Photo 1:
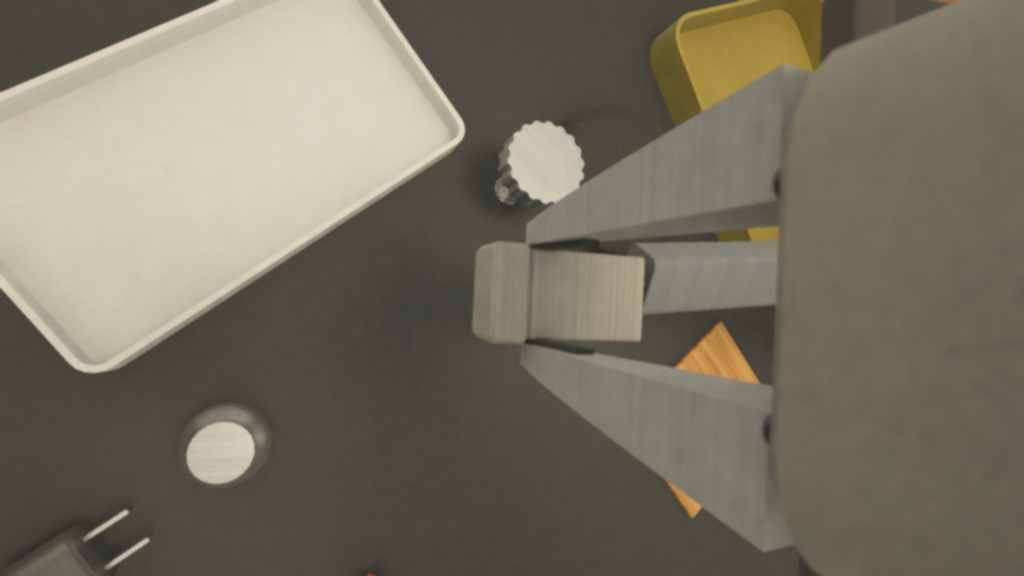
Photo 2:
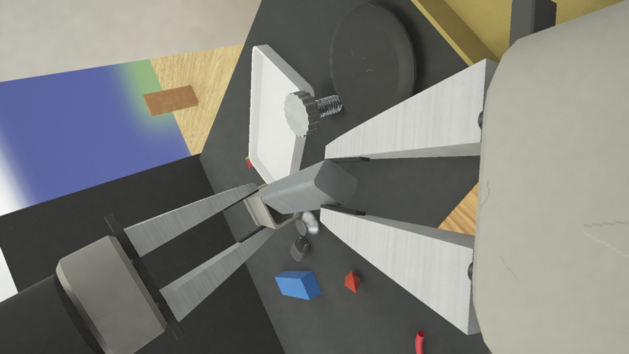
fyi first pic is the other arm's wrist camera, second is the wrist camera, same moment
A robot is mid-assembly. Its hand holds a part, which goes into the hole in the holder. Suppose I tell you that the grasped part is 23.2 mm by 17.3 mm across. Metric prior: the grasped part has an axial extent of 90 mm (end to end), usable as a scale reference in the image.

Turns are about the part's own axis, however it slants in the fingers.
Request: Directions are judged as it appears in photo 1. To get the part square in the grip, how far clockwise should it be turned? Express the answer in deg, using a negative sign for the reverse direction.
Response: 29.4
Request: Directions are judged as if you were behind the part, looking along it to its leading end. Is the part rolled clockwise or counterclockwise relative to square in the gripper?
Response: clockwise
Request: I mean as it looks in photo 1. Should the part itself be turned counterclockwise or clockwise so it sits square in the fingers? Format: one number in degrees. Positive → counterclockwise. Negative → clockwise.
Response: -29.4
